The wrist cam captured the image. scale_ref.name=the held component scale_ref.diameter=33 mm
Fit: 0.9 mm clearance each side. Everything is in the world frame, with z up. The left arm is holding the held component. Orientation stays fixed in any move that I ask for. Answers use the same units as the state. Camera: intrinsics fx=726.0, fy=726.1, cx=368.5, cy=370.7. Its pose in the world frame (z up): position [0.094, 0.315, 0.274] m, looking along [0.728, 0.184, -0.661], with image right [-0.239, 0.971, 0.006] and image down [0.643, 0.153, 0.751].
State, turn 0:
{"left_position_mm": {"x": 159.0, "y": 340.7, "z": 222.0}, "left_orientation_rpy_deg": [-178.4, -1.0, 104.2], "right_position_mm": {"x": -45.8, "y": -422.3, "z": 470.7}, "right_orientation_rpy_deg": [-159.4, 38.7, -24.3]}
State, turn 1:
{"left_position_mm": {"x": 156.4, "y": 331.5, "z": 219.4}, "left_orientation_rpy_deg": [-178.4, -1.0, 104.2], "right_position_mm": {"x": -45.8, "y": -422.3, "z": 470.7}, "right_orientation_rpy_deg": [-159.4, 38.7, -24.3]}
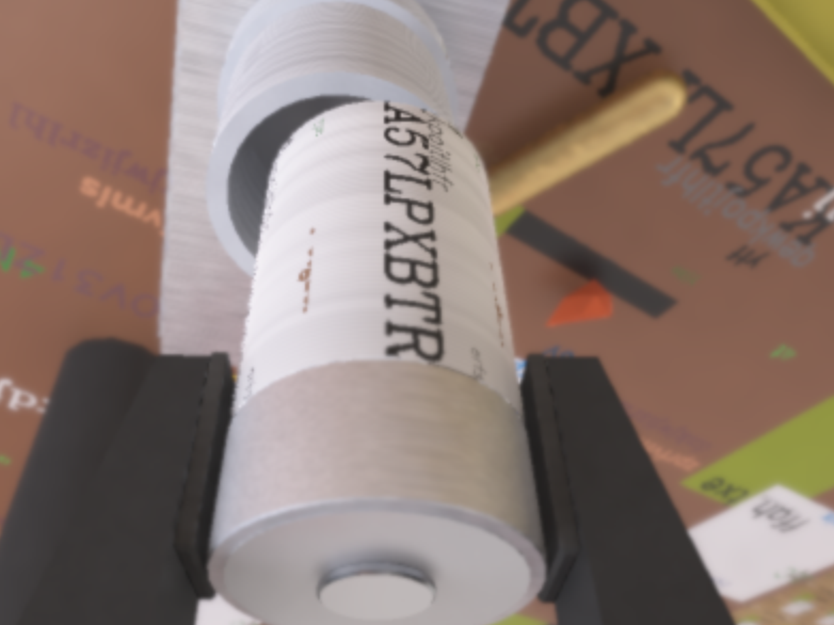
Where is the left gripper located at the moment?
{"x": 156.4, "y": 331.5, "z": 219.4}

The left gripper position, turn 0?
{"x": 159.0, "y": 340.7, "z": 222.0}

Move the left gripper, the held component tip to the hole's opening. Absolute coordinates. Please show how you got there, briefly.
Now at {"x": 156.4, "y": 331.5, "z": 219.4}
Move by {"x": 4.5, "y": -5.3, "z": -3.6}
x: 156.4 + 4.5 = 160.9
y: 331.5 - 5.3 = 326.2
z: 219.4 - 3.6 = 215.8
Answer: {"x": 160.9, "y": 326.2, "z": 215.8}
